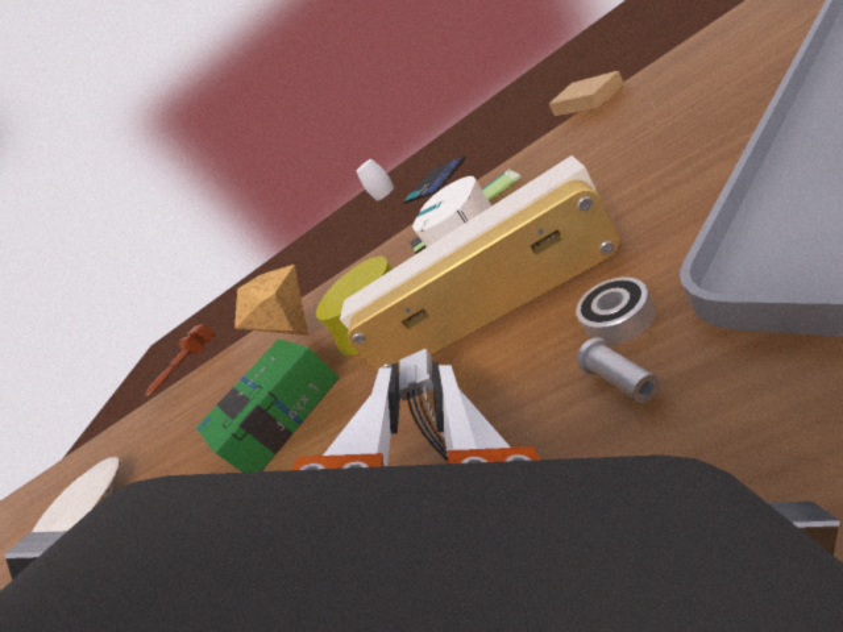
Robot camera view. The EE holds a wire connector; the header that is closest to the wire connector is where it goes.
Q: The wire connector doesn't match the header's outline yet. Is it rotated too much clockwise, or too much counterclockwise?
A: It's rotated too much clockwise.

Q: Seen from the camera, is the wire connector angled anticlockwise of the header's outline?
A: No

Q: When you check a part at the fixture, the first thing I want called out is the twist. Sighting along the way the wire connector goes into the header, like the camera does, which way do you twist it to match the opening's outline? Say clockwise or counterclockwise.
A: counterclockwise

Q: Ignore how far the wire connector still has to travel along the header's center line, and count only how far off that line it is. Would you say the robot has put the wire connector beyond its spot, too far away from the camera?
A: Yes

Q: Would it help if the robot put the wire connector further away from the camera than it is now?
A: No

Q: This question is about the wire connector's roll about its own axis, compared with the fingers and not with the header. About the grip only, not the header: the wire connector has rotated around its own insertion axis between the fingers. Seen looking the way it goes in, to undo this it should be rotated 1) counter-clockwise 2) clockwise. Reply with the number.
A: 2

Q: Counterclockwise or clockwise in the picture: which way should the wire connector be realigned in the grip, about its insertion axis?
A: clockwise
